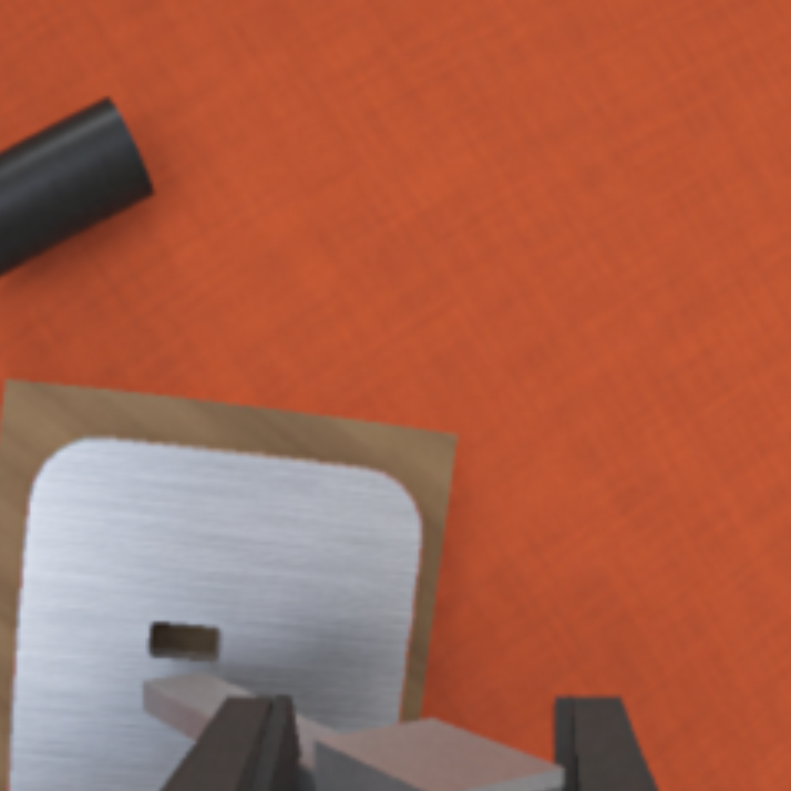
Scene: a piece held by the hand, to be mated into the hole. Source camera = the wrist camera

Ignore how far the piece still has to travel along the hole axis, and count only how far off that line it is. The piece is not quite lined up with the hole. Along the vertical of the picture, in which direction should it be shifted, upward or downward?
Upward
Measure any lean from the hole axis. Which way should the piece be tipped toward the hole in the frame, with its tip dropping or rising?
dropping
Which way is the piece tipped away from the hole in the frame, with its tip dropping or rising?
rising
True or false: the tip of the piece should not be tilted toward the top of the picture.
True
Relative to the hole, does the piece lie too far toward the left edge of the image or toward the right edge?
It lies too far toward the left edge.
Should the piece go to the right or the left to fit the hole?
It should go to the right.
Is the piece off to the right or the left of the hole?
It's off to the left.
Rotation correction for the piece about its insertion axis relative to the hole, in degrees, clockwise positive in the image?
+8
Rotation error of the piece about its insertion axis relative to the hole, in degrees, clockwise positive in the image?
-8
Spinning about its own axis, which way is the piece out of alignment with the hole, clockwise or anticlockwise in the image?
It's out anticlockwise.
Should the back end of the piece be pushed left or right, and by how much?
Left, 22°
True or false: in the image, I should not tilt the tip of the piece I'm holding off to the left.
True
